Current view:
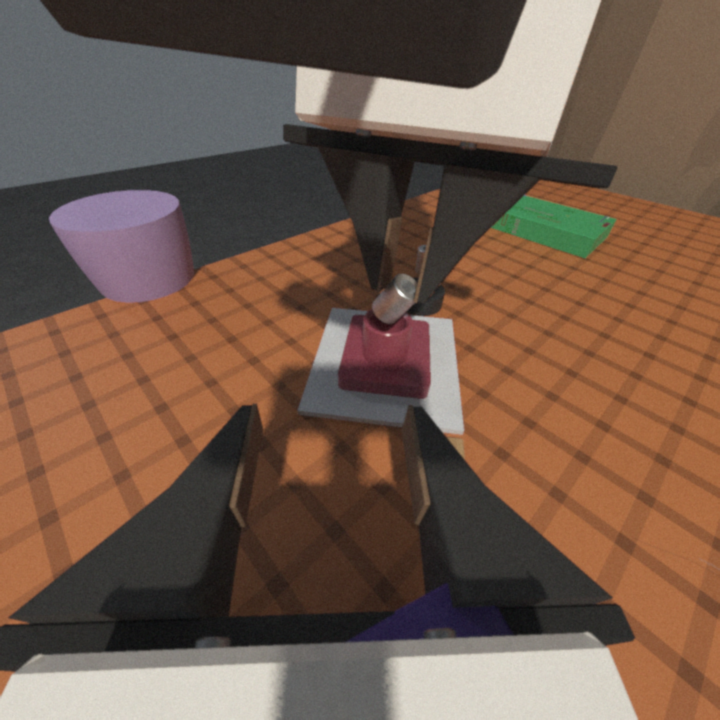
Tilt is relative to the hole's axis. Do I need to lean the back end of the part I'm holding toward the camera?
No.
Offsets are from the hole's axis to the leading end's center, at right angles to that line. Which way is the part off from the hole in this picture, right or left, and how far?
Left, 1.8 mm
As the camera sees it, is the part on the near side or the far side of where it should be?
the near side
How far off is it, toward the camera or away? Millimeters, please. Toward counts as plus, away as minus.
+1.5 mm
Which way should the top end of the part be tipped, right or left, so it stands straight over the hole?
It should be tipped left.
